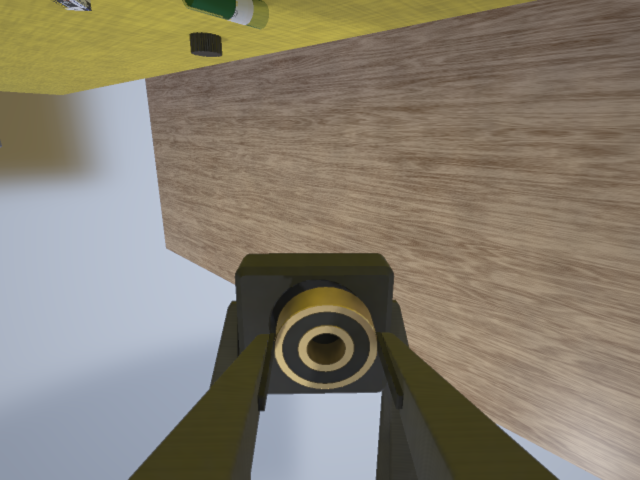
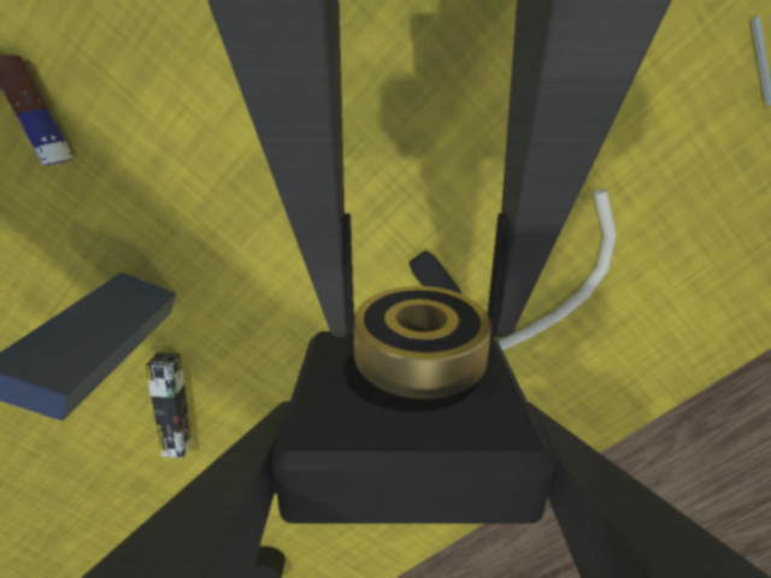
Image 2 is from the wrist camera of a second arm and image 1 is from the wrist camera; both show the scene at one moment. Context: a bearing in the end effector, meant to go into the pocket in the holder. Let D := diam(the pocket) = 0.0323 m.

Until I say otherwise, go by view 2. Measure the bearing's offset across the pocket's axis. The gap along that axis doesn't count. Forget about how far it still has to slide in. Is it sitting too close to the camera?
No

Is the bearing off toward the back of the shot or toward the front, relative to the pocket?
Toward the back

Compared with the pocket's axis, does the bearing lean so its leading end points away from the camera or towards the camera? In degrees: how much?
Away, 5 deg

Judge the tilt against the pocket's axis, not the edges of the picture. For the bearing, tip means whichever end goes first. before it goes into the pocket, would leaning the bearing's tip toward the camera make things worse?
no
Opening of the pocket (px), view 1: x=317, y=324
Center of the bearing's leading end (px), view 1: x=324, y=329
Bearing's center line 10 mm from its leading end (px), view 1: x=326, y=349
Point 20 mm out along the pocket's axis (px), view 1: x=319, y=360
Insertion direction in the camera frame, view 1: [-0.03, -0.28, 0.96]
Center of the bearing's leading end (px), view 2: x=420, y=352
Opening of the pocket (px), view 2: x=410, y=366
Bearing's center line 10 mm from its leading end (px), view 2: x=421, y=317
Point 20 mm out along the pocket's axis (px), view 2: x=412, y=291
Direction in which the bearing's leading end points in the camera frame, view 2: [0.00, 0.88, 0.48]
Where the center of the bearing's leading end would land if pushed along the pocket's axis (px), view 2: x=419, y=365
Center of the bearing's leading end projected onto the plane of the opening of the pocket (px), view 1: x=324, y=323

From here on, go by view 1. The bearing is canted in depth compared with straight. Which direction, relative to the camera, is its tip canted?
Toward the camera
